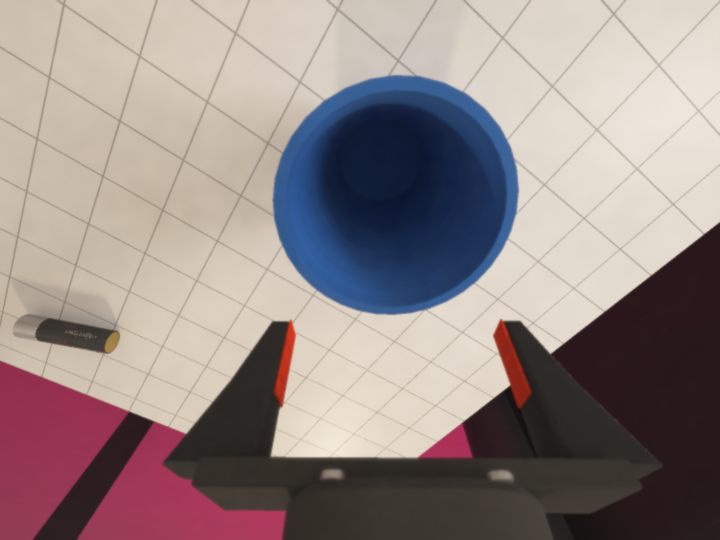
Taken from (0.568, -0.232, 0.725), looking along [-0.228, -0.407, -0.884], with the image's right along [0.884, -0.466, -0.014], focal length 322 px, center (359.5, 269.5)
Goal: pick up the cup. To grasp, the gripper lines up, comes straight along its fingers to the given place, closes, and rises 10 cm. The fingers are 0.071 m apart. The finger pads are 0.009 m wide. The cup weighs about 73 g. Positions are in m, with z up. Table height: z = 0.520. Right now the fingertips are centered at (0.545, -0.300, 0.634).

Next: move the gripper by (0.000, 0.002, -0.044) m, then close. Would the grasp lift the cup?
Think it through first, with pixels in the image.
Open fingertips: (308, 266) and (460, 265)
Their height above the table: 0.070 m
Way in: clear.
The fingers overlap it by 0.020 m from their tips.
They meet a corner or a slope.
That's too steep for friction to hold.
Answer: No.
